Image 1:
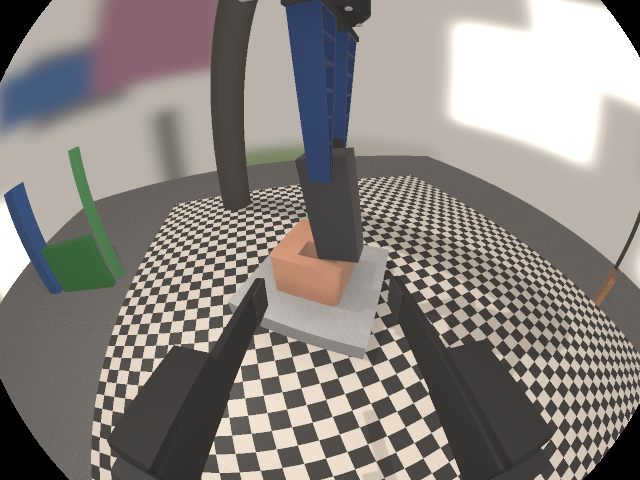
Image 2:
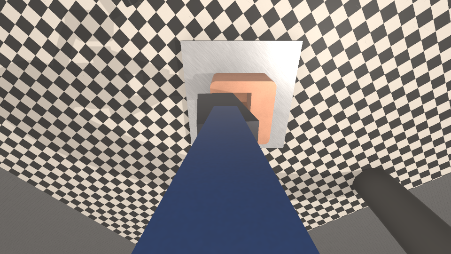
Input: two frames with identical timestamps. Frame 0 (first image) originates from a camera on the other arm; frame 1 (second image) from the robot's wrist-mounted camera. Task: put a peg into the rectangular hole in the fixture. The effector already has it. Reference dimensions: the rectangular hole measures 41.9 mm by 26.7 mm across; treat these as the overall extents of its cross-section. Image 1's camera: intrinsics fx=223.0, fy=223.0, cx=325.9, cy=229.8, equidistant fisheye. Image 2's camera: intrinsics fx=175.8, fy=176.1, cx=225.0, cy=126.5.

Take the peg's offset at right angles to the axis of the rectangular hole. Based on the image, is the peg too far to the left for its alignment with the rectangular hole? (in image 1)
No
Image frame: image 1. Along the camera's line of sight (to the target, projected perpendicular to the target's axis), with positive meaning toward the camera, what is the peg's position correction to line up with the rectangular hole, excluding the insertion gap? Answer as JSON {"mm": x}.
{"mm": -8}
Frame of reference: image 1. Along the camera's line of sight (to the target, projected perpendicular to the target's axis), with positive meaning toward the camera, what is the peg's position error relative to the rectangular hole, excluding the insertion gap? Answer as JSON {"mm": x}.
{"mm": 8}
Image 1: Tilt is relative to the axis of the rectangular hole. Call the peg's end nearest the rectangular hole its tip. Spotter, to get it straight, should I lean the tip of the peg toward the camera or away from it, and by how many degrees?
Toward the camera, 3.3°
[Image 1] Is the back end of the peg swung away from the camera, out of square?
No
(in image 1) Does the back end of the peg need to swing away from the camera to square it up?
Yes
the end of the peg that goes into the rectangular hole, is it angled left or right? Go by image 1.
right
